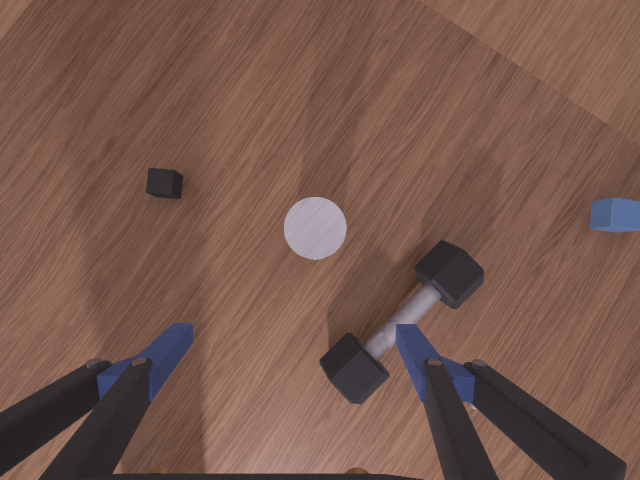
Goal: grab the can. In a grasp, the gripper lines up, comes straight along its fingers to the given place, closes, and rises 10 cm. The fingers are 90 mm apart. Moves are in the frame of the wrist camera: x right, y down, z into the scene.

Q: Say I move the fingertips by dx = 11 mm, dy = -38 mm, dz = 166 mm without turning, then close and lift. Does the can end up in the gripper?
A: Yes
